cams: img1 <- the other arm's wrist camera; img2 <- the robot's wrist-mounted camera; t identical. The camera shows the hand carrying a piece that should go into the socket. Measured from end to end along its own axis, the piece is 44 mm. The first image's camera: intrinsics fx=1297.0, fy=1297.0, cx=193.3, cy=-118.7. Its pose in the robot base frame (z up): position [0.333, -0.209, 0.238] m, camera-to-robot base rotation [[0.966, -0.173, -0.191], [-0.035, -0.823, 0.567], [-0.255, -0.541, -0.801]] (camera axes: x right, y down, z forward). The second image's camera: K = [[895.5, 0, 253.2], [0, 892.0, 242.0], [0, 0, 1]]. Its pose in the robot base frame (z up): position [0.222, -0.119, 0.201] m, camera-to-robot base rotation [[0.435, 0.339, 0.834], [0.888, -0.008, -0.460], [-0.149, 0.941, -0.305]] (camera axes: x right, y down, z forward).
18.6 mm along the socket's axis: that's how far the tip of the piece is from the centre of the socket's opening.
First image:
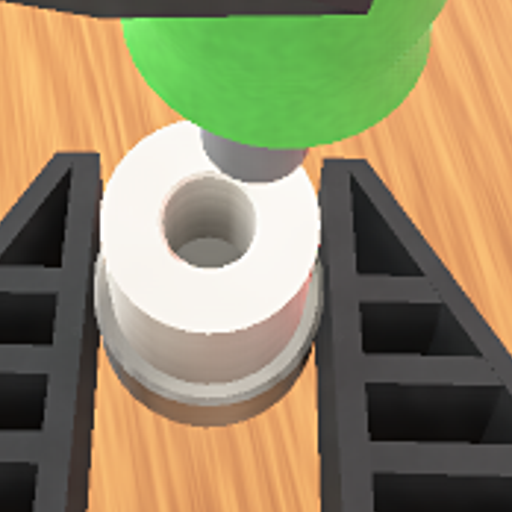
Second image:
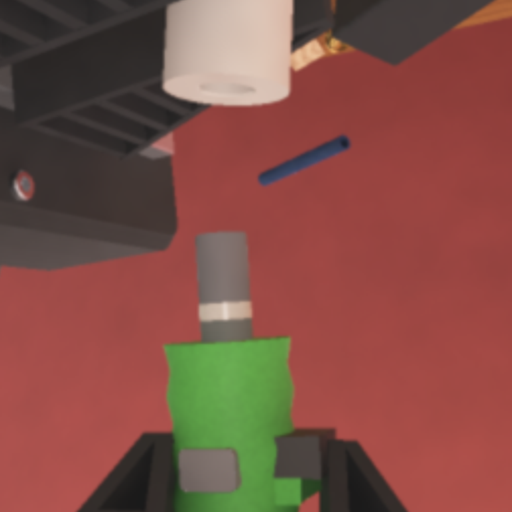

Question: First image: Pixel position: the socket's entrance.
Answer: x=209, y=220
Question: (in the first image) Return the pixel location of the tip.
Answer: x=254, y=135
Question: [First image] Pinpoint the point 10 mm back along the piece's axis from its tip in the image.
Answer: x=269, y=48
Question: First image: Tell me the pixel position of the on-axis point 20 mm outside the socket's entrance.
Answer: x=212, y=107
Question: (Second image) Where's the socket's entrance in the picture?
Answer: x=226, y=90
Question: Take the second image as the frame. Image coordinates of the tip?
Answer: x=220, y=234
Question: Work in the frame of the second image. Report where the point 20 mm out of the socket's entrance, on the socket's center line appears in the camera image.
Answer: x=219, y=242
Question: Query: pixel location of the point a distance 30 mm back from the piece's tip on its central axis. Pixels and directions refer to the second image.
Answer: x=234, y=464
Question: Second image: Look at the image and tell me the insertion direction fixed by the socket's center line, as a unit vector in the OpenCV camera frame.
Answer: [0.04, -1.00, 0.08]
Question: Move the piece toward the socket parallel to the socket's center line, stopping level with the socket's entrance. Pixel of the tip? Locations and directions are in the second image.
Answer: x=226, y=95
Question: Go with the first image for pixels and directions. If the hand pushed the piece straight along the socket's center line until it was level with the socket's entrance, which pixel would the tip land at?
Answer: x=245, y=237
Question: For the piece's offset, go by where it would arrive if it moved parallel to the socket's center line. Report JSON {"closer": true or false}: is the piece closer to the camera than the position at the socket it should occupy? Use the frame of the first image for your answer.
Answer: {"closer": true}
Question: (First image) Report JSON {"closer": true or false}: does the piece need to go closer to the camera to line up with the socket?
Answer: {"closer": false}
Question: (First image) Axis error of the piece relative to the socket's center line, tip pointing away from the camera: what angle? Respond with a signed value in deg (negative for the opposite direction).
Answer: -5
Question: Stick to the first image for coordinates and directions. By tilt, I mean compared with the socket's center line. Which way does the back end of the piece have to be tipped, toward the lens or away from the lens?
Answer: Toward the lens
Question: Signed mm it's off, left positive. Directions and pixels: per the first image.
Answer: -2.7 mm
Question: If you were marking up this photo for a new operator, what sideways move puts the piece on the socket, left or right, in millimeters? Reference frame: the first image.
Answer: Left, 2.7 mm
